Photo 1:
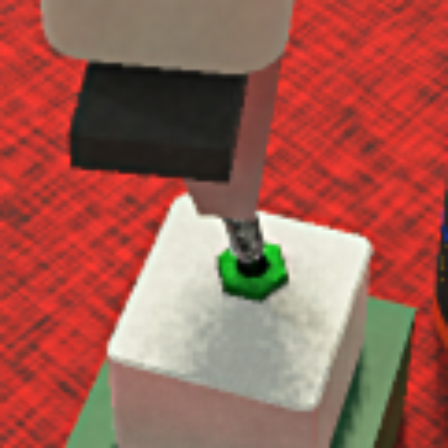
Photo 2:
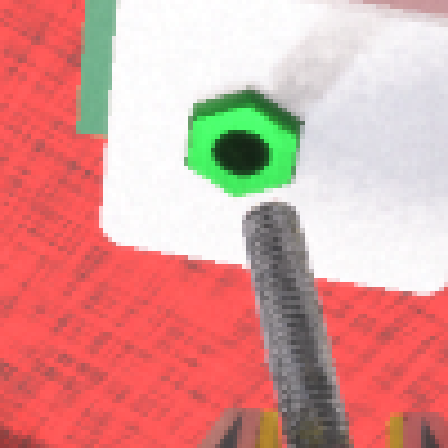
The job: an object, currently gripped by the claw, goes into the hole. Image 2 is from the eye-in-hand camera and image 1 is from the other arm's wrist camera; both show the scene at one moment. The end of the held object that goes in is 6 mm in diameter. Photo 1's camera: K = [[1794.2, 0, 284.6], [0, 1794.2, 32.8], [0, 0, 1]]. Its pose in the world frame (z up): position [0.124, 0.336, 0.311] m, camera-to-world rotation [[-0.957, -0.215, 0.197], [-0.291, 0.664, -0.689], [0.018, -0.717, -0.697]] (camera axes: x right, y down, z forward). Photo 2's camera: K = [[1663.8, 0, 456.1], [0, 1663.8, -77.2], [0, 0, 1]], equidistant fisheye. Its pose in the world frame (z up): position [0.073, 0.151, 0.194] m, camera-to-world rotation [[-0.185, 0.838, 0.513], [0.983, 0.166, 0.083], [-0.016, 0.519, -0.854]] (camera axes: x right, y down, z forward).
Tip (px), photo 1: (247, 246)
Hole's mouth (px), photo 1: (252, 264)
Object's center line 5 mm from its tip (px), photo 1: (244, 233)
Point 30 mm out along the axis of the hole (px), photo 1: (253, 149)
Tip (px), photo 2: (270, 219)
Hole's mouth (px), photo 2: (241, 153)
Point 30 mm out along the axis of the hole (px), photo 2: (202, 364)
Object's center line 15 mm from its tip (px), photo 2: (295, 335)
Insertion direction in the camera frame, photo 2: [0.02, -0.52, 0.85]
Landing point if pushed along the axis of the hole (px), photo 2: (280, 156)
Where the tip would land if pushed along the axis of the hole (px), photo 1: (247, 281)
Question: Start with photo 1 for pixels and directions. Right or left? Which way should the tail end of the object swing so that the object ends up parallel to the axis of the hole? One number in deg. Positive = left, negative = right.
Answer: -7
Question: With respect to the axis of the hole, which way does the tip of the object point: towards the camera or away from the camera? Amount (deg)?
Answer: 14° away
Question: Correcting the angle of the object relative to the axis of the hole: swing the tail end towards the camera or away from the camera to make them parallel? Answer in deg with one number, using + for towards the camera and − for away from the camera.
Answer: -14
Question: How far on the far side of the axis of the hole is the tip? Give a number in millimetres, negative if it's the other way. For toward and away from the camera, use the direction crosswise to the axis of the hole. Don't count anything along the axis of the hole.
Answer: -3.9
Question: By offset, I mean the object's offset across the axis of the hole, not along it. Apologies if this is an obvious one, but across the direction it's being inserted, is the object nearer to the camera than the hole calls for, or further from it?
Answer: nearer
